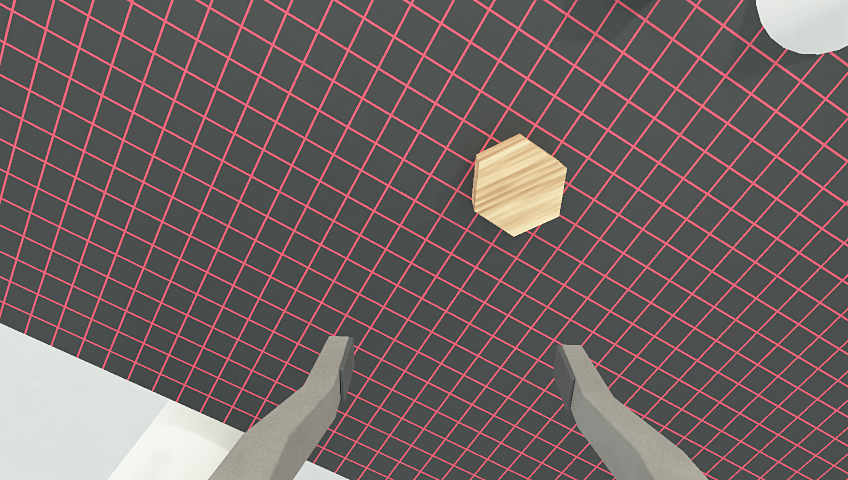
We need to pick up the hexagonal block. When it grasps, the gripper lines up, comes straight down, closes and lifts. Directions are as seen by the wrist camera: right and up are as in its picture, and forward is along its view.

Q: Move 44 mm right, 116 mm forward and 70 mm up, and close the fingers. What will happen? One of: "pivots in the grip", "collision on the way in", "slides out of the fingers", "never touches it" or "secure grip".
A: secure grip

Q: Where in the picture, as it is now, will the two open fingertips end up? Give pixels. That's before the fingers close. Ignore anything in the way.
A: (456, 189) and (575, 193)

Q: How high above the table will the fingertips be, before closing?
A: 7 mm
